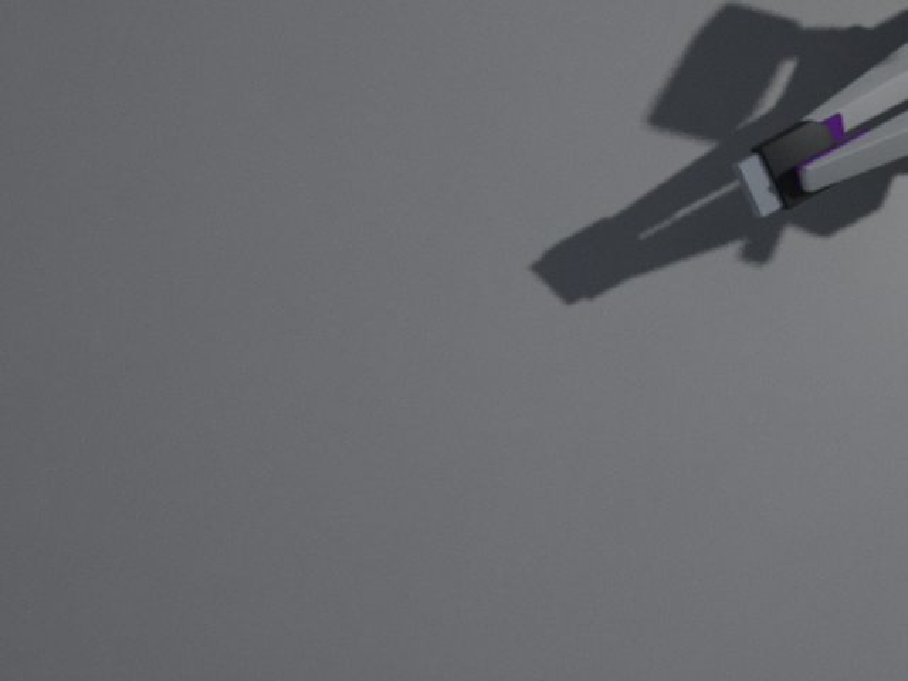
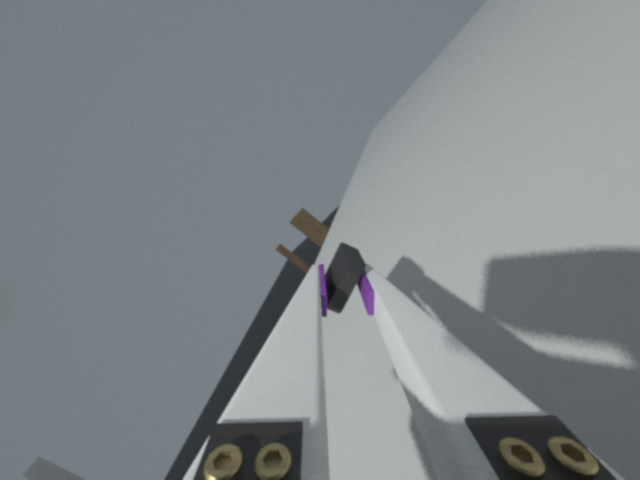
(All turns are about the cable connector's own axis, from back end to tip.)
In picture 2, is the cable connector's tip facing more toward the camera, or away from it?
Away
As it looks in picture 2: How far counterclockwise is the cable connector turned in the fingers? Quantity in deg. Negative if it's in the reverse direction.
-26
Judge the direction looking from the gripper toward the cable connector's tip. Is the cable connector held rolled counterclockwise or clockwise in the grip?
Clockwise
